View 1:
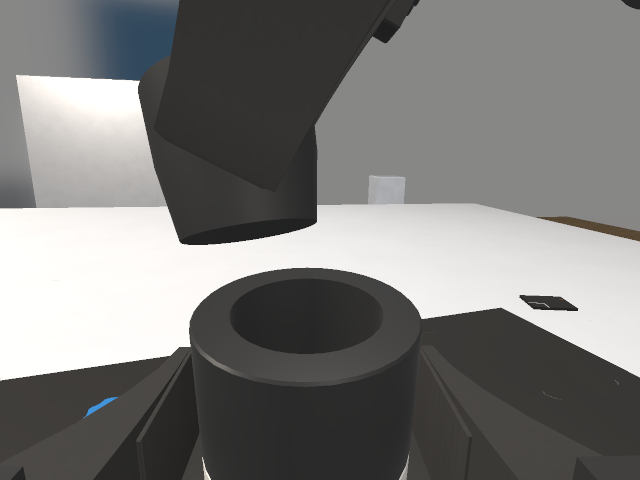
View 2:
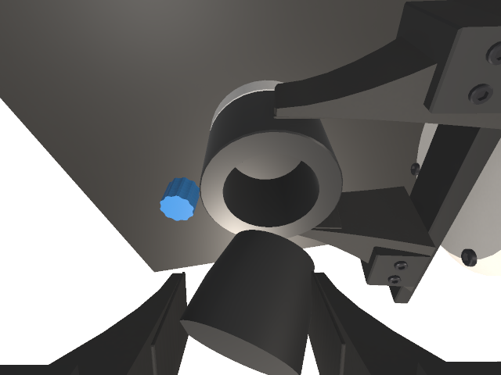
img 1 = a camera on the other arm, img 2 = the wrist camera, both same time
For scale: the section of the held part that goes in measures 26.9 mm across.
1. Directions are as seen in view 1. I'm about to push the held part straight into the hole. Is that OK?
Not yet. Swing the held part's tail end 8° to the right and 23° nearer to the camera, pivoting on its leading end. Move the held part 9.4 mm to the right and 1.2 mm nearer to the camera. Then push it straight in.
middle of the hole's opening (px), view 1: (307, 309)
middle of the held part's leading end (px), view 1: (250, 232)
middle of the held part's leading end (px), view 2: (272, 255)
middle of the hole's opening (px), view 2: (270, 194)
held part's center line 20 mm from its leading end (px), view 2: (243, 331)
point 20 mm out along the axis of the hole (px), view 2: (276, 250)
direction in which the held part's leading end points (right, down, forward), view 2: [0.37, -0.72, 0.59]
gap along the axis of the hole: 14.1 mm
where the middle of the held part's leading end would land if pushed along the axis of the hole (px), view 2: (269, 217)
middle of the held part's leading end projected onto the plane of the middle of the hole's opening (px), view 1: (254, 308)
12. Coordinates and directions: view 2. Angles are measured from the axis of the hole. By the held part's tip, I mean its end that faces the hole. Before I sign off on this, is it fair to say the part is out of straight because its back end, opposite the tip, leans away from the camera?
Yes
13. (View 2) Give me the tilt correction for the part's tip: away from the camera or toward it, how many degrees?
Away from the camera, 9°
